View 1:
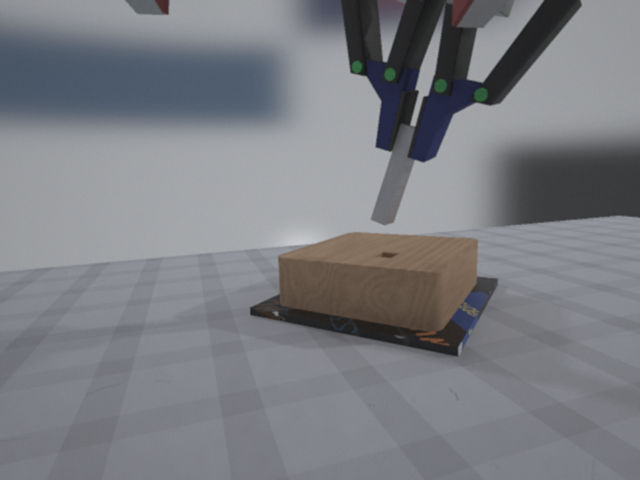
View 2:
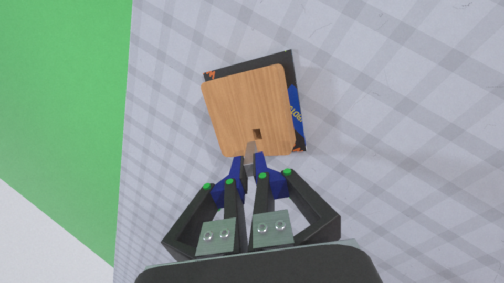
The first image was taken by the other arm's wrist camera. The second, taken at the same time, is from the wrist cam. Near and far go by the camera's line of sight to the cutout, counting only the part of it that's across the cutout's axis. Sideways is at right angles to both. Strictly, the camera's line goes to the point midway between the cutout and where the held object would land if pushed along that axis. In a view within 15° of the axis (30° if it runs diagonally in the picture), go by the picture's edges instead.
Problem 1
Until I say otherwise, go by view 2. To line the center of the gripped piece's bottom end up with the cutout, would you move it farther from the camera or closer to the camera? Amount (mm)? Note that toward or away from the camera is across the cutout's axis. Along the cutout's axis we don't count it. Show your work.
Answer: View 2: tip at (252, 146), cutout at (257, 134)
View 1: tip at (382, 221), cutout at (386, 254)
Let g be the gap along the axis, d the offset away from view 2's camera, and s the offset to the right in view 2
s ≈ 3.6 mm
In view 2 it looks 11.2 mm out along the axis: 0.52 g + 0.86 d - 0.02 s = 11.2
In view 1 it looks 15.1 mm out along the axis: 0.98 g - 0.07 d - 0.19 s = 15.1
Solving: g = 16.3 mm, d = 3.2 mm
So: closer, 3.2 mm

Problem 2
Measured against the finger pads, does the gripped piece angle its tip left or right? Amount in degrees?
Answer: 0°

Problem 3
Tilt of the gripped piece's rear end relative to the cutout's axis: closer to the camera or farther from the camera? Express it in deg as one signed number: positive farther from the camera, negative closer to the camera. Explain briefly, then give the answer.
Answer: Tip at (252, 146)
30 mm back along its center line: (250, 161)
If it were straight, that would be at (239, 163)
The difference has a component of 7.4 px closer to the camera
At about 0.97 px/mm, that's 7.4 / 0.97 = 7.6 mm
Its rear end leans asin(7.6 / 30) = 15° that way, so its tip points farther from the camera
So: -15

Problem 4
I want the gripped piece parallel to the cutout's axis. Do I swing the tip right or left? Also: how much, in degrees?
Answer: right, 12°
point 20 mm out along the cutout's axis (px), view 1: (386, 212)
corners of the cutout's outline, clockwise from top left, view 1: (373, 256), (382, 251), (398, 253), (390, 257)
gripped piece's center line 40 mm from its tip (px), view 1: (410, 134)
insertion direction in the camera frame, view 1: [0.03, 0.99, 0.17]
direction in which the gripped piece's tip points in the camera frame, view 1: [-0.26, 0.91, 0.31]
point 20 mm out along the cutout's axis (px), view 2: (249, 143)
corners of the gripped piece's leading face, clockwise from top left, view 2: (247, 142), (254, 141), (257, 150), (250, 151)
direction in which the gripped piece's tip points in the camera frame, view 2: [0.04, -0.34, 0.94]
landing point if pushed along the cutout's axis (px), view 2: (258, 139)
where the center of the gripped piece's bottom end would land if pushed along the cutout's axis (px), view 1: (382, 256)
